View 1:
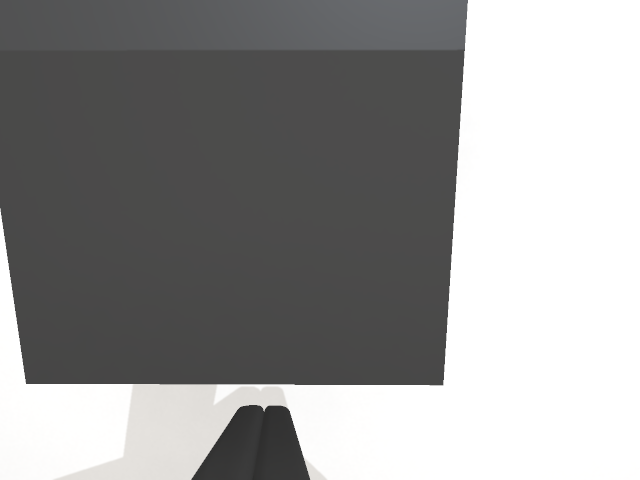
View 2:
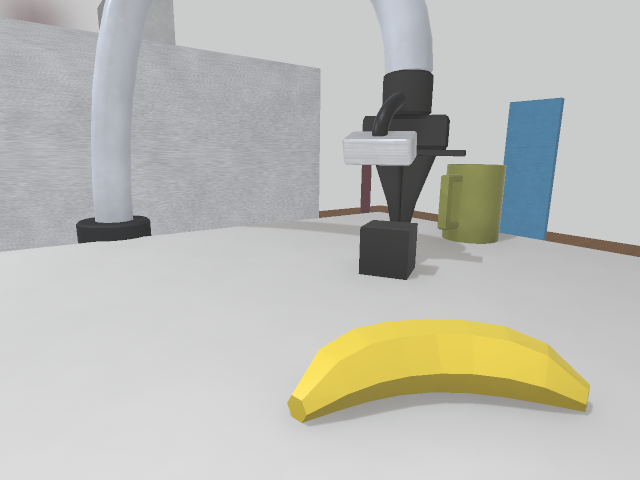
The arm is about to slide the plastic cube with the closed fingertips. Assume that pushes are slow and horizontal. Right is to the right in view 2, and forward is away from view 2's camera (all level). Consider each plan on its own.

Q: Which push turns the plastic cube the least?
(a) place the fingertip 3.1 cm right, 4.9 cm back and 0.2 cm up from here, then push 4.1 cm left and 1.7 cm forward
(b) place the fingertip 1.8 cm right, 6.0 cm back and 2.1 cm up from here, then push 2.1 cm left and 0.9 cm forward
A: (b)

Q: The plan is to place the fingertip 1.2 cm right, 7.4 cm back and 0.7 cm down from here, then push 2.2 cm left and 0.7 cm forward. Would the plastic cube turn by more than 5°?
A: Yes

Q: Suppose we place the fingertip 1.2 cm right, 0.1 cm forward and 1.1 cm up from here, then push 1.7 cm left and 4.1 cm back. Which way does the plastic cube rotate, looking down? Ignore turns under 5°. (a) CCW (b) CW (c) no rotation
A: b

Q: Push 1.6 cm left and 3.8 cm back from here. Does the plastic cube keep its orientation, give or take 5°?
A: Yes.

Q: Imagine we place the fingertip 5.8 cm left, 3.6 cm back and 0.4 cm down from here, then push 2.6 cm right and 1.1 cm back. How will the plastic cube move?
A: It slides, and turns counterclockwise by about 15° (seen from above).

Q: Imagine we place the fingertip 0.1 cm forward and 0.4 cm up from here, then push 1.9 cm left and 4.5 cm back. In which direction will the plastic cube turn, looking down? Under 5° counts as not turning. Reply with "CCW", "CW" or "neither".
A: neither
